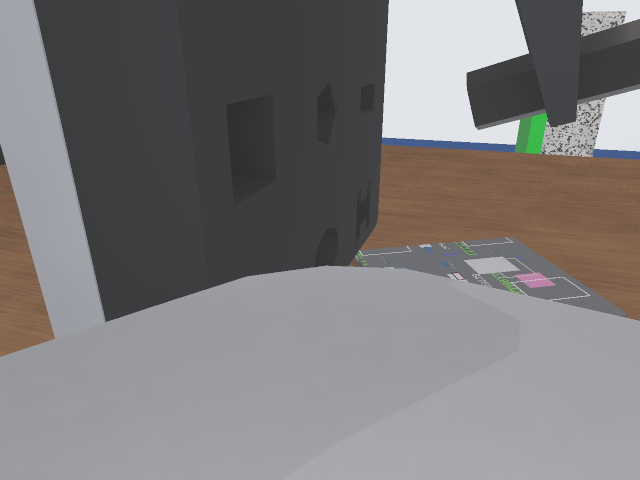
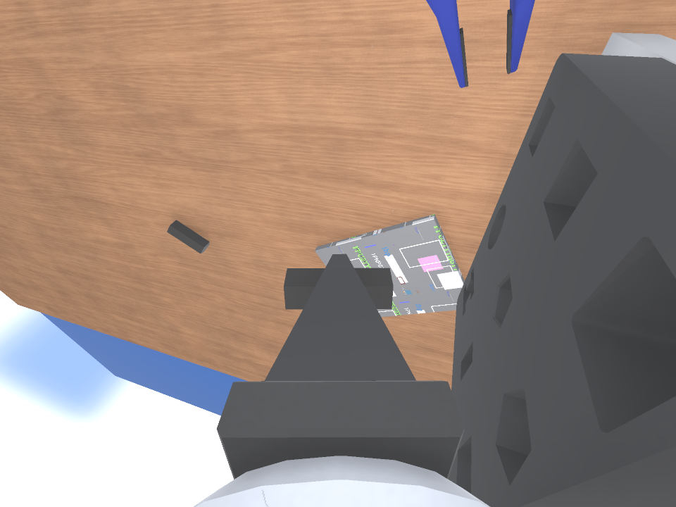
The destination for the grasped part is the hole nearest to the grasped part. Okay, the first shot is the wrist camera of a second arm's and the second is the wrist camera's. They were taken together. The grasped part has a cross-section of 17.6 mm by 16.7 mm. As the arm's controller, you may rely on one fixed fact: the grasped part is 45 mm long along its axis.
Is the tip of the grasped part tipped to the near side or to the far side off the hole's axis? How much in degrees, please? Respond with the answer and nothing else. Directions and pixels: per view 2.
Far side, 13 degrees
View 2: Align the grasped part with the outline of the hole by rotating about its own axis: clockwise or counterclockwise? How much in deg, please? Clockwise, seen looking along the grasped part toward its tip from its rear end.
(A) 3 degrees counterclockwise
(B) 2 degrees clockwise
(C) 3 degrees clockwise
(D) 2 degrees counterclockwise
C
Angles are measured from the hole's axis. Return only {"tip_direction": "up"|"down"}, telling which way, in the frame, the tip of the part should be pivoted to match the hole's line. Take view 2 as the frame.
{"tip_direction": "down"}
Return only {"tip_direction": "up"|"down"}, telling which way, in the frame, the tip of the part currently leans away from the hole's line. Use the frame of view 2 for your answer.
{"tip_direction": "up"}
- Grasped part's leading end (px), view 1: (472, 103)
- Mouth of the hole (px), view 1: (327, 116)
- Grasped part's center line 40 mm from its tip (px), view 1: (630, 59)
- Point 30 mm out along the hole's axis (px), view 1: (419, 121)
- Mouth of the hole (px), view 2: (501, 300)
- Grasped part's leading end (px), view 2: (389, 289)
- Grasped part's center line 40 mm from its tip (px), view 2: (297, 289)
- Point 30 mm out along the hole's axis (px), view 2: (426, 283)
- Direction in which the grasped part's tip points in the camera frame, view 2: [1.00, -0.01, -0.01]
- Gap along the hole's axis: 44.5 mm
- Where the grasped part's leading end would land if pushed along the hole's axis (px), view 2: (499, 315)
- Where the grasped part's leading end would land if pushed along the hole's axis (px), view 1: (330, 98)
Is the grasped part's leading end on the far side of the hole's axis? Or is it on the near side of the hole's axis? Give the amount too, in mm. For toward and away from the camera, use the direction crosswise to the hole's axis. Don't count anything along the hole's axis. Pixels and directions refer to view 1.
Far side, 2.4 mm
